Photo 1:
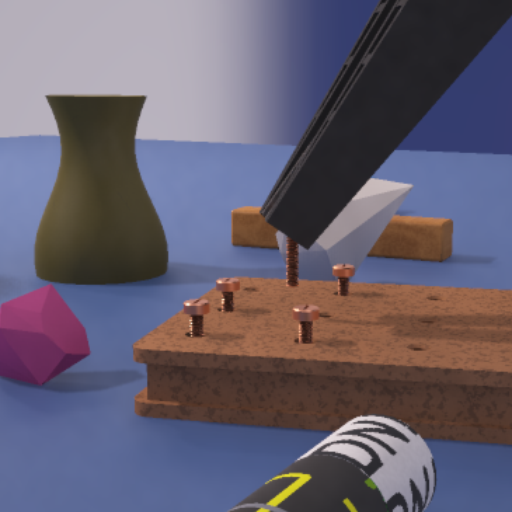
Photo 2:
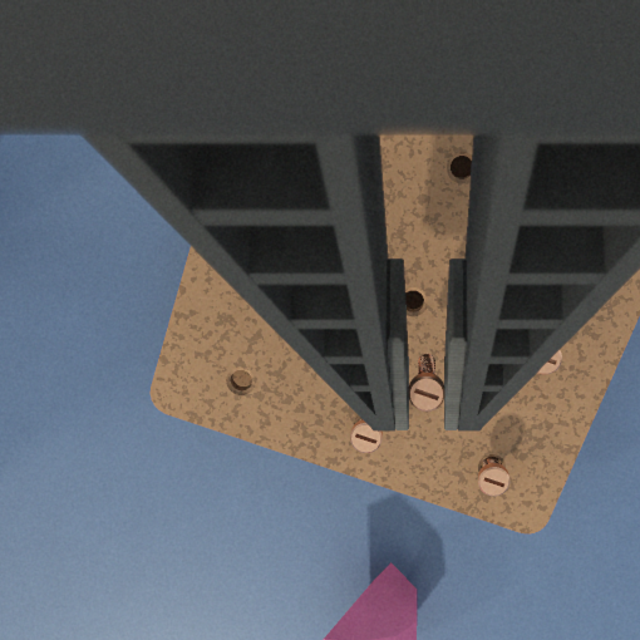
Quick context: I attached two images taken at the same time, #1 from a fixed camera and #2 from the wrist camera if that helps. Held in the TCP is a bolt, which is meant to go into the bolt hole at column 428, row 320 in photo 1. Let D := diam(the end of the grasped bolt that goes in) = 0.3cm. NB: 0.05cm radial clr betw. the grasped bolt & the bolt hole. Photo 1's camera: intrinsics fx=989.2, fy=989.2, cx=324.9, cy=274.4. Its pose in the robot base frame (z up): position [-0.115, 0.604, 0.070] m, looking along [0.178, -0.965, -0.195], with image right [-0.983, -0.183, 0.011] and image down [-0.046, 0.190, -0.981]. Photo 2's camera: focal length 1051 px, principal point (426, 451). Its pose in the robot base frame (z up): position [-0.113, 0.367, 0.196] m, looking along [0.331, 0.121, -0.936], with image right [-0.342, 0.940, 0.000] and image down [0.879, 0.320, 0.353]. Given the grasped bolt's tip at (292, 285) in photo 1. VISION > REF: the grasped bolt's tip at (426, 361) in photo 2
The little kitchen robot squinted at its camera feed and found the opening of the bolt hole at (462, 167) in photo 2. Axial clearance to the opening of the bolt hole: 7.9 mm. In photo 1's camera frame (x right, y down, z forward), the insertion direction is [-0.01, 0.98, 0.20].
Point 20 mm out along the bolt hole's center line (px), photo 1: (431, 235)
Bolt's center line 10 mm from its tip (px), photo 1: (292, 243)
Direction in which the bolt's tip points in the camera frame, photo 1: [-0.01, 0.98, 0.20]
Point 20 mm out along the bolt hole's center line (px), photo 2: (466, 181)
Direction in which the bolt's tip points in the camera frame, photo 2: [0.00, -0.35, 0.94]
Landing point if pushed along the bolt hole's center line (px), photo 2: (426, 349)
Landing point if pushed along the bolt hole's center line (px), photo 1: (292, 318)
